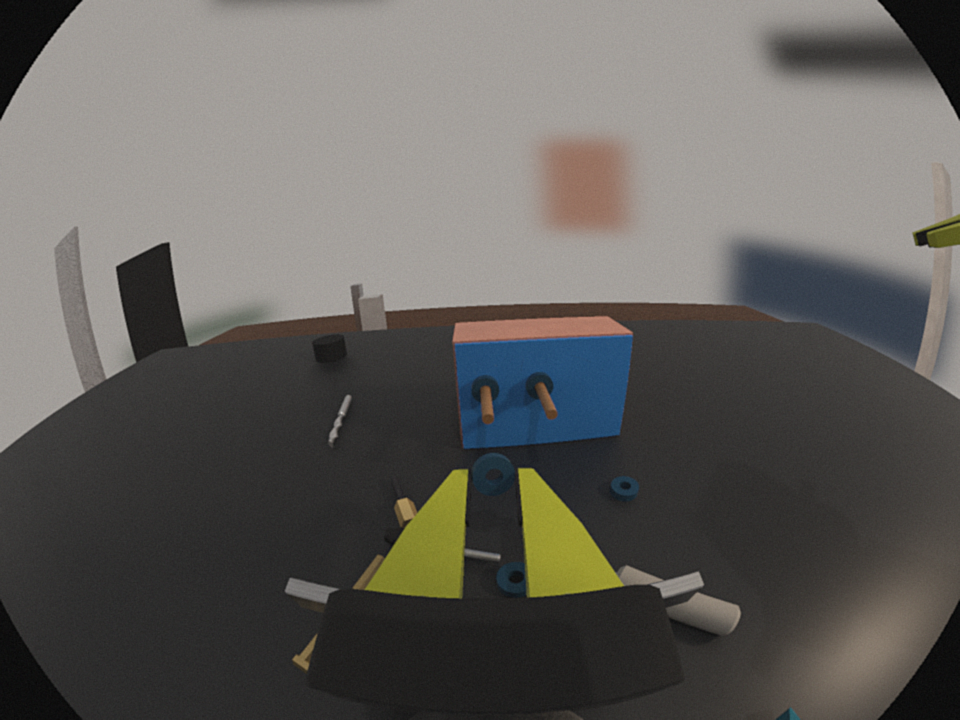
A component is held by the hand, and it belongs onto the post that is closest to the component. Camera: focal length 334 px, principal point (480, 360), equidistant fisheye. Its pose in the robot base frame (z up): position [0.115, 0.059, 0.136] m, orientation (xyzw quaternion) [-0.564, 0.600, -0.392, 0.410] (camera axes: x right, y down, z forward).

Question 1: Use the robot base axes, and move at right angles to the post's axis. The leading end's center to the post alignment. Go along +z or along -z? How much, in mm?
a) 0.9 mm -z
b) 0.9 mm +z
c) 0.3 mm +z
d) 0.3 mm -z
a
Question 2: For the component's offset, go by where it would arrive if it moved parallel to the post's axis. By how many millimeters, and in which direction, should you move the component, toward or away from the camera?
1.0 mm away from the camera
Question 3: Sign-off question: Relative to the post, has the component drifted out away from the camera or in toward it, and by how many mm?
In toward the camera, 1.0 mm
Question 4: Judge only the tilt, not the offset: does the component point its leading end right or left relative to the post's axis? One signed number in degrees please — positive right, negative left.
-8
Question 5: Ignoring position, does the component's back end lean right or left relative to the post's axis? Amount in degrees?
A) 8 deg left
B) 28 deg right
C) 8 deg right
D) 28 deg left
C
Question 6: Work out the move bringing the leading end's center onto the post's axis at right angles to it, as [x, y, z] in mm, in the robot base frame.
[0.0, -0.5, -0.9]
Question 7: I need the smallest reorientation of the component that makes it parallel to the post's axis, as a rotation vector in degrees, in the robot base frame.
[0, -17, -8]
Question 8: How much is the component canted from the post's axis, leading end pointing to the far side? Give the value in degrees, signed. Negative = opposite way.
+17
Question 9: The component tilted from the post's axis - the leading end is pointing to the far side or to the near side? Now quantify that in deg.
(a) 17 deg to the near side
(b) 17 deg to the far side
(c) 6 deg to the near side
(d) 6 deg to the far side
b
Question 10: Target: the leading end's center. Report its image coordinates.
(491, 472)
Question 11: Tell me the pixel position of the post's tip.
(488, 419)
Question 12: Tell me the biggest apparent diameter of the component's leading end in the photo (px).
42 px
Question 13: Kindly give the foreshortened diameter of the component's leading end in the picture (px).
37 px
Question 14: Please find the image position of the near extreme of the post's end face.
(487, 414)
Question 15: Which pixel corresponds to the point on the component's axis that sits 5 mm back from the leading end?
(494, 477)
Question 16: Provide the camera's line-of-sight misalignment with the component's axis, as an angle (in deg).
24 deg
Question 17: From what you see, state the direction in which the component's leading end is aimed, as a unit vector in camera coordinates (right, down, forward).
[-0.15, -0.05, 0.99]
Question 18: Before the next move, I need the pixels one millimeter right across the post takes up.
2.0
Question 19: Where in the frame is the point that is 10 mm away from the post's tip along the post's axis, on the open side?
(489, 429)
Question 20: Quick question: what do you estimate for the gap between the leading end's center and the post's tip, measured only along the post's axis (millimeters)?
43.1 mm
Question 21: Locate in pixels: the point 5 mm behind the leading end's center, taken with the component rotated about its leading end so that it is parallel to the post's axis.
(492, 480)
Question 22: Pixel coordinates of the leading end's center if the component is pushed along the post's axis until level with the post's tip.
(487, 417)
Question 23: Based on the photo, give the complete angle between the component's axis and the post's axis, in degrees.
19 deg
